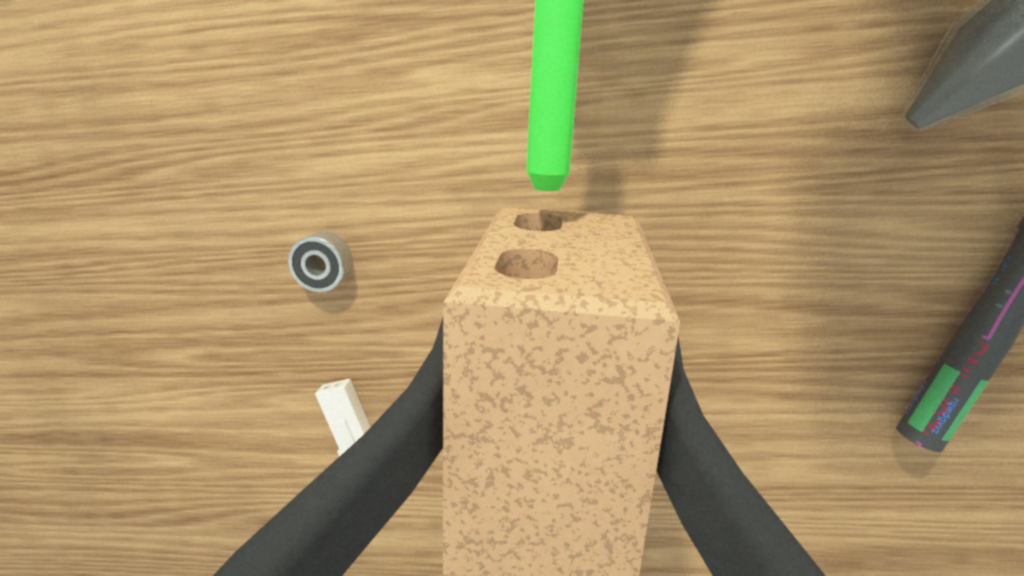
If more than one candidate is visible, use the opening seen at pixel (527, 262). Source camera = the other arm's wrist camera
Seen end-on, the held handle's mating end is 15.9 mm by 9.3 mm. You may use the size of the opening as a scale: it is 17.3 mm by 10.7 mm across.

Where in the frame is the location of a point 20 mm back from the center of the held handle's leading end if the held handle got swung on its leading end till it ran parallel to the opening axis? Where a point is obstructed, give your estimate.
(553, 91)
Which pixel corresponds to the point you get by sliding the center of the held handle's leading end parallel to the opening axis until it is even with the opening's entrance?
(544, 221)
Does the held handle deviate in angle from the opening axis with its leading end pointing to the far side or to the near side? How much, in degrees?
0°
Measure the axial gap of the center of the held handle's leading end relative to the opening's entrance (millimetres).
7.8
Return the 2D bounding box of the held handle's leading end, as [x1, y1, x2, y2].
[534, 183, 559, 191]
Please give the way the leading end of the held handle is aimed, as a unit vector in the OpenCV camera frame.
[-0.04, 0.93, 0.35]
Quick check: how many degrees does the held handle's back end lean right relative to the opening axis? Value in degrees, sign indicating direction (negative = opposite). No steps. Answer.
0
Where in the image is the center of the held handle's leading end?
(547, 187)
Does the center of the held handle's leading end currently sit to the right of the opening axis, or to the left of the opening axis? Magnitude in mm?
3.0 mm right
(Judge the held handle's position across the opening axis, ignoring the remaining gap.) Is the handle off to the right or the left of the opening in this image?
The right
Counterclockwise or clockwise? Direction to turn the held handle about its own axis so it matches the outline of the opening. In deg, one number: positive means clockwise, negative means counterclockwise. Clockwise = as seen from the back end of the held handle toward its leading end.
1
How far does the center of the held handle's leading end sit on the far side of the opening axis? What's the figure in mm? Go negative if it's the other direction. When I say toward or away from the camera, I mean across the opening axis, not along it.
31.0
